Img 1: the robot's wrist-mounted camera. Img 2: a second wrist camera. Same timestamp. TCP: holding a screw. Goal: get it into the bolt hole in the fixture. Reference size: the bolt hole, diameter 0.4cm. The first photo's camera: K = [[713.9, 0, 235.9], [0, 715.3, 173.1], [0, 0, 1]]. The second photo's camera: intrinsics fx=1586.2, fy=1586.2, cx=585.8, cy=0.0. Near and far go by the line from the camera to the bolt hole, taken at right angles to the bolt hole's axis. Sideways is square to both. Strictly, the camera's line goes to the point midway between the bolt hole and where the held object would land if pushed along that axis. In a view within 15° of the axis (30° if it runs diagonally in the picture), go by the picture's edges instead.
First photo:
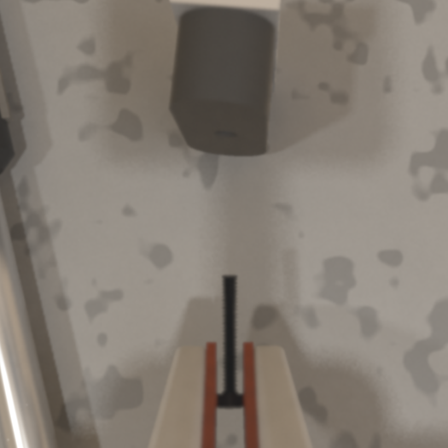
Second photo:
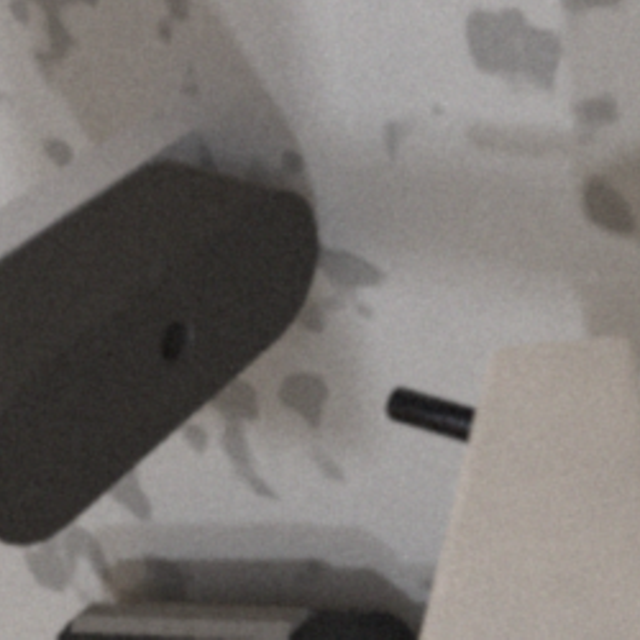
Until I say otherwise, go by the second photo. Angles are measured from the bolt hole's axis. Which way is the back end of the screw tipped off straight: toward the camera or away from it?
The back end is tipped toward the camera.

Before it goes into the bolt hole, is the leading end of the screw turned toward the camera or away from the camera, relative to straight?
away

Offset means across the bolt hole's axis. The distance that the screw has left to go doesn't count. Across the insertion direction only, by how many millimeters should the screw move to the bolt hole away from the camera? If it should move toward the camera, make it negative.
+4.4 mm
